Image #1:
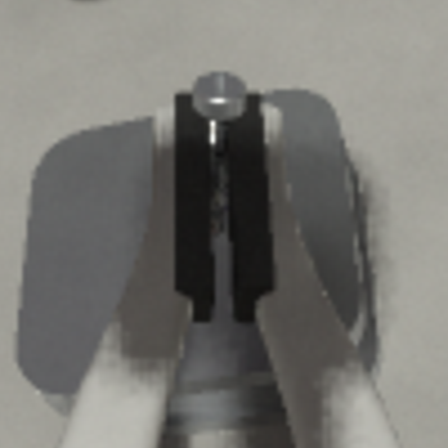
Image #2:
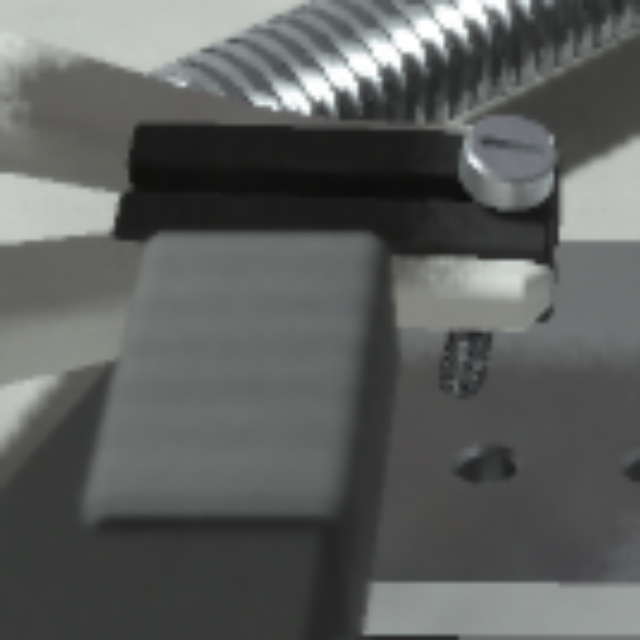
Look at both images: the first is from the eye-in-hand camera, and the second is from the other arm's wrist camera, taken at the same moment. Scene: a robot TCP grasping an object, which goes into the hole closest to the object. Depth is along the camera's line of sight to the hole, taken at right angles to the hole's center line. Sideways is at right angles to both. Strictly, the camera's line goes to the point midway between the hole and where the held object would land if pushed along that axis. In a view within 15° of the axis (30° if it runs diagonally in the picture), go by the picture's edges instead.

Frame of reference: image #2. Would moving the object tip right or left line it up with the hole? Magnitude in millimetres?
2 mm right

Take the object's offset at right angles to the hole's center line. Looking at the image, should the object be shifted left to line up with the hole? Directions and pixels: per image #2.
No

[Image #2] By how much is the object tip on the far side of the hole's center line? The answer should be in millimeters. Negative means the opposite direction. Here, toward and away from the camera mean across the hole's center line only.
4

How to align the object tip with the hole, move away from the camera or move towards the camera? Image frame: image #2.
Towards

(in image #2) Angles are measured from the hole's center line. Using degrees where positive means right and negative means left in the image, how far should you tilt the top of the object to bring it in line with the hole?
-10°

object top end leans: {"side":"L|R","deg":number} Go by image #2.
{"side":"R","deg":10}

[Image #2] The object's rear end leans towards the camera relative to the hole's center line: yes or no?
Yes

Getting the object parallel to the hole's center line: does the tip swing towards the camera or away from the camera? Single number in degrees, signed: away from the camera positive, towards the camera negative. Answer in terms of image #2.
-20
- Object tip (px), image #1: [214, 228]
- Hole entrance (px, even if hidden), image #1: [245, 230]
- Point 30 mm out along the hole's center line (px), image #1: [190, 126]
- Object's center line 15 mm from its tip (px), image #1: [217, 159]
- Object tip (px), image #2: [460, 382]
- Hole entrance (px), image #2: [486, 463]
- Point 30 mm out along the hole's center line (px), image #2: [468, 148]
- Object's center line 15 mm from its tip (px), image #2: [485, 265]
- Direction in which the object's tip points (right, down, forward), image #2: [-0.21, 0.66, 0.72]
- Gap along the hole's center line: 6 mm
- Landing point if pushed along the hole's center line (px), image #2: [463, 441]
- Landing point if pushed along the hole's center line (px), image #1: [224, 245]

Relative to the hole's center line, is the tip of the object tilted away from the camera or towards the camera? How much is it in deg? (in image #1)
5° towards

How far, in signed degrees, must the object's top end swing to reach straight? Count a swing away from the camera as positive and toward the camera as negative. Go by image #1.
-5°
